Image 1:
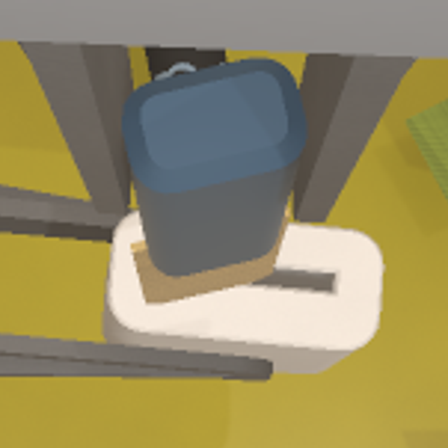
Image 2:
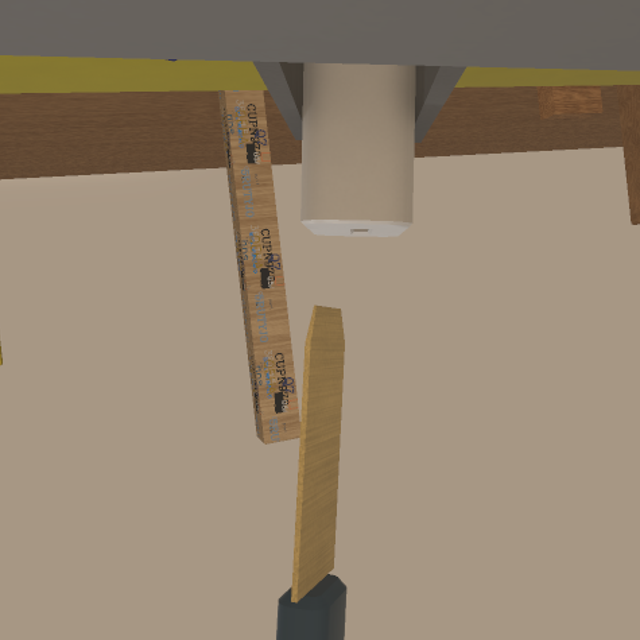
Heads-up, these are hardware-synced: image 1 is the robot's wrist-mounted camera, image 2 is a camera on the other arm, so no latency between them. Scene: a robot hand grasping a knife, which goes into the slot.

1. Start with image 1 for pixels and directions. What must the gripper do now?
Tilt the knife's tail end 5.2° to the right, pivoting on its tip. Roll it 18.0° clockwise, as seen from its tail end. Shift the knife 1.37 cm to the right and 0.61 cm toward the top of the picture. Then push it straight in.
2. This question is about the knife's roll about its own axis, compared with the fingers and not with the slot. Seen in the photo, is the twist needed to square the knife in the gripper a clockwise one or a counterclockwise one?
It's a clockwise twist.
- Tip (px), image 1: x=207, y=291
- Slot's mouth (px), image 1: x=270, y=275
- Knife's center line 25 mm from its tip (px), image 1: x=208, y=269
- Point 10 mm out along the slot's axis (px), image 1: x=278, y=266
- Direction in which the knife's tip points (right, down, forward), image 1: [-0.01, 0.02, 1.00]
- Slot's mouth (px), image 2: x=361, y=232
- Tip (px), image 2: x=328, y=307
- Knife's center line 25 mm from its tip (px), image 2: x=322, y=419
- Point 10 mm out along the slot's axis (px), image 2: x=360, y=273
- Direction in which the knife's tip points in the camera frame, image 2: [0.05, -1.00, 0.08]
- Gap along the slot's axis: 1.77 cm
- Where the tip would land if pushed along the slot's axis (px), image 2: x=329, y=228
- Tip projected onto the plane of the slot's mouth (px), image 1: x=198, y=306
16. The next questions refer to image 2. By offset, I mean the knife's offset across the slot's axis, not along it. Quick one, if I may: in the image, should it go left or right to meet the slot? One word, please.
right
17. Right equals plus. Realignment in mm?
7.3 mm
